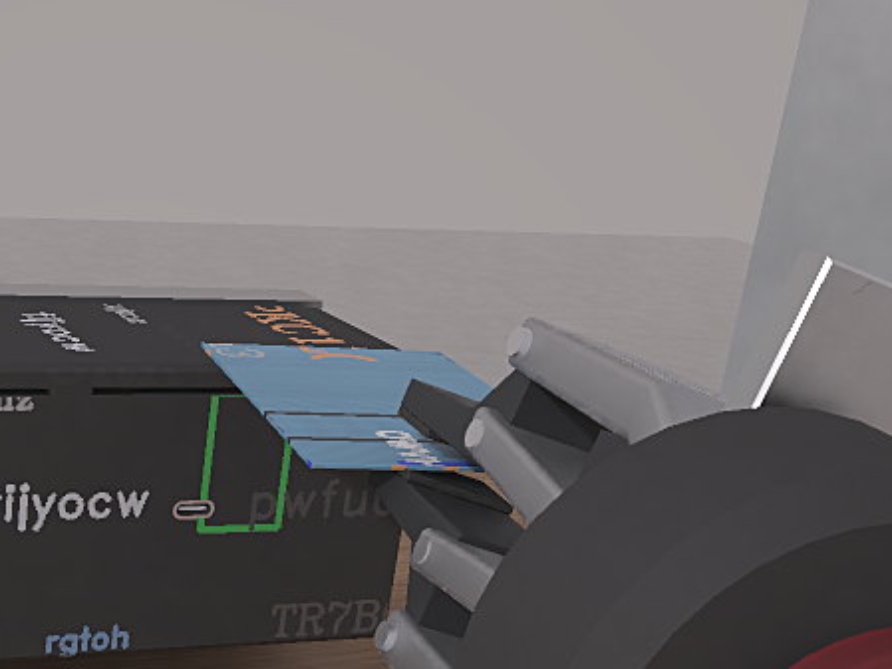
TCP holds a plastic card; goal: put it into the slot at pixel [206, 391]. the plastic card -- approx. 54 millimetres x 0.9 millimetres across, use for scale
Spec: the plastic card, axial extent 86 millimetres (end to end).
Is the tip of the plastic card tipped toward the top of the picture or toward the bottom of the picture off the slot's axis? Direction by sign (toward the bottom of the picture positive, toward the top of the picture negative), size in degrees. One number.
+1

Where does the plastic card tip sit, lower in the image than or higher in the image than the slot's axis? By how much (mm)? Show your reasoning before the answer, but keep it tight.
Tip at (321, 349), slot at (206, 391)
Gap along the axis ≈ 14.5 mm
Pushed straight in, it lands at (293, 333)
Its miss has a component of 49.7 px toward the top of the picture
Scale that way ≈ 4.3 px/mm
Offset = 49.7 / 4.3 = 11.6 mm
So: higher, 11.6 mm

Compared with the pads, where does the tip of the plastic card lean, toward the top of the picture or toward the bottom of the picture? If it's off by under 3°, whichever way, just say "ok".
ok

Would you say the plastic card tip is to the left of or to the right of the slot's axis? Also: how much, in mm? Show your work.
Tip at (321, 349), slot at (206, 391)
Gap along the axis ≈ 14.5 mm
Pushed straight in, it lands at (293, 333)
Its miss has a component of 85.5 px right
Scale that way ≈ 4.08 px/mm
Offset = 85.5 / 4.08 = 21.0 mm
So: right, 21.0 mm

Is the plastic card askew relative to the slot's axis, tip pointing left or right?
right

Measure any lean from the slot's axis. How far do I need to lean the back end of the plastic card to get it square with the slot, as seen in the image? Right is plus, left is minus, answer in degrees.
10°

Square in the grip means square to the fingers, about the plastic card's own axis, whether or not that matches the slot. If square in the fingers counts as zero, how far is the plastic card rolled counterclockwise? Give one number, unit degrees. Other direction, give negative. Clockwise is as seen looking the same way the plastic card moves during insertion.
+17
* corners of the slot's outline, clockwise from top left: (96, 388), (312, 388), (311, 394), (96, 395)
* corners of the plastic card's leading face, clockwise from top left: (208, 342), (433, 351), (432, 355), (207, 346)
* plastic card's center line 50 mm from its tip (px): (396, 411)
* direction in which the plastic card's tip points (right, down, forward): [-0.18, -0.35, 0.92]
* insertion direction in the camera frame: [-0.35, -0.36, 0.87]
